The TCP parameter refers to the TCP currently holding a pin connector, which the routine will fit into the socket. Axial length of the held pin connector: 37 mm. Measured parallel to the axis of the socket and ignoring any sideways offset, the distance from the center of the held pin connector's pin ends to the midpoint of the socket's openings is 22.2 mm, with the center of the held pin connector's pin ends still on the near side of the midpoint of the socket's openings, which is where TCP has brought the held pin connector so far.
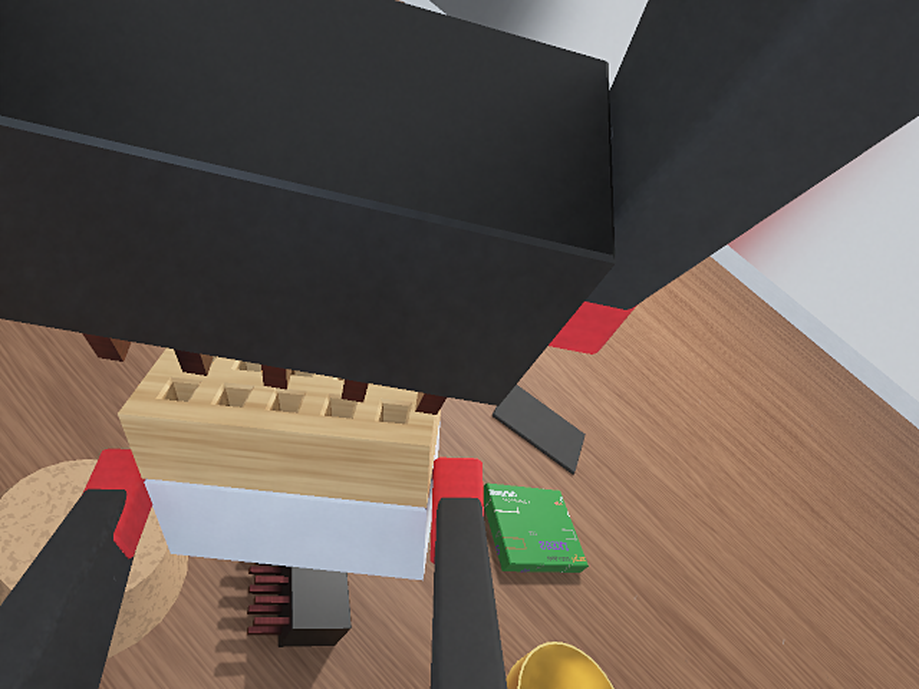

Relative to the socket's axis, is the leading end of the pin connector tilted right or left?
Left
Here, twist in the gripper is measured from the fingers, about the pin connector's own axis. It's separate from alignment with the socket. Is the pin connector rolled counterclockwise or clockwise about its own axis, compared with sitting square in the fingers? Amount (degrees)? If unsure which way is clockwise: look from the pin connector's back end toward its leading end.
0°
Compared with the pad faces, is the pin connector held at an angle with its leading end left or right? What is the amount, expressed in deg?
0°
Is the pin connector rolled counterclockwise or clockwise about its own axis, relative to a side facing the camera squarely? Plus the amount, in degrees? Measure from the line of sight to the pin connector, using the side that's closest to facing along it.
Clockwise, 14°
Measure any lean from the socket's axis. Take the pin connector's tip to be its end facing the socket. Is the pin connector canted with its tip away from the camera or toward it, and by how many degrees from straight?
Tip away from the camera, 27°
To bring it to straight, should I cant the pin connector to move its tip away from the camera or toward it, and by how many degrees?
Tip toward the camera, 27°
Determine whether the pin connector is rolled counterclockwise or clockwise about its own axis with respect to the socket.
Counterclockwise
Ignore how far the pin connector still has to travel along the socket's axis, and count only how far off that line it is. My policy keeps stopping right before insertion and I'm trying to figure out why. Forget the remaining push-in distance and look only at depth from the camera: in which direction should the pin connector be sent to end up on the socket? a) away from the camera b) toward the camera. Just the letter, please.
a
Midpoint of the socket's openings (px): [294, 382]
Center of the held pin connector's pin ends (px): [286, 343]
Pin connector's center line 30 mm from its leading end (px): [280, 144]
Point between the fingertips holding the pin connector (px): [284, 258]
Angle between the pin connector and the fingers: 5°
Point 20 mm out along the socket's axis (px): [279, 270]
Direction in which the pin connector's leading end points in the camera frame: [-0.24, 0.44, 0.87]
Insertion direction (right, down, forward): [-0.07, 0.79, 0.61]
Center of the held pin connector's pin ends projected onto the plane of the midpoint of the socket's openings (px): [304, 478]
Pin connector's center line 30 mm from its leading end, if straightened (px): [245, 41]
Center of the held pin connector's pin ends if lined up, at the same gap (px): [277, 255]
